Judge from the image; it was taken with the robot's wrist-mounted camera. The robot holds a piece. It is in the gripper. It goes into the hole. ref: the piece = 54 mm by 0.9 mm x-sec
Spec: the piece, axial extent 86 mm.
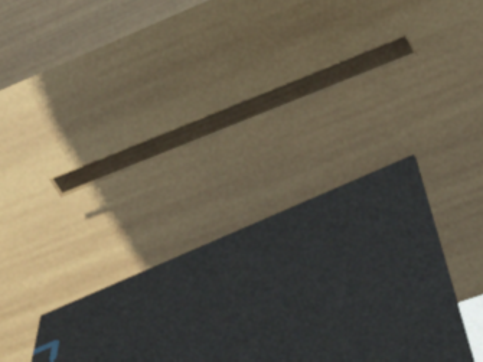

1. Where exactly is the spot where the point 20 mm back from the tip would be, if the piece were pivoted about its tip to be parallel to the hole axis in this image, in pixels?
(204, 349)

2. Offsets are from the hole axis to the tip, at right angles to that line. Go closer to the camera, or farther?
Closer.

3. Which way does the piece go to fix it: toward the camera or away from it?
Toward the camera, 7 mm.

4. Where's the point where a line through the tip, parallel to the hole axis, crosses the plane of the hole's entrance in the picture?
(235, 166)

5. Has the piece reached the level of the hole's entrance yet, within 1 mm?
No

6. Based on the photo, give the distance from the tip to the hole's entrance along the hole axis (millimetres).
16 mm

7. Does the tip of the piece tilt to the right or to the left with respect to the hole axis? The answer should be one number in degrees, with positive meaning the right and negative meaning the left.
-6

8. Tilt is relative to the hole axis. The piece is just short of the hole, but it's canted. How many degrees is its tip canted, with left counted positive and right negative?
+6°

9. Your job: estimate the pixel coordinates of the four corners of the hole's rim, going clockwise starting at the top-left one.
(52, 180), (405, 37), (414, 54), (61, 194)

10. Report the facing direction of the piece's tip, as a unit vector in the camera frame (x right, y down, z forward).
[0.00, -0.37, 0.93]

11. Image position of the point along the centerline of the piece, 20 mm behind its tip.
(224, 345)

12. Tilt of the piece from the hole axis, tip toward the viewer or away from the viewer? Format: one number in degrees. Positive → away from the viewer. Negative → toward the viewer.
3

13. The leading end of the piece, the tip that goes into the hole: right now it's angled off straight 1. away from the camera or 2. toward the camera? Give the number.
1

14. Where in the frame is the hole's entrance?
(225, 119)

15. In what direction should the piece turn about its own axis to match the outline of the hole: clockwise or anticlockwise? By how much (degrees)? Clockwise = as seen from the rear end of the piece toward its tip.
Anticlockwise, 1 degree

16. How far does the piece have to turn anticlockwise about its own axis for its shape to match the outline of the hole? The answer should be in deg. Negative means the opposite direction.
1

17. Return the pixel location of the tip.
(223, 238)

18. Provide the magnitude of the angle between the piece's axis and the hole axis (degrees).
7 degrees
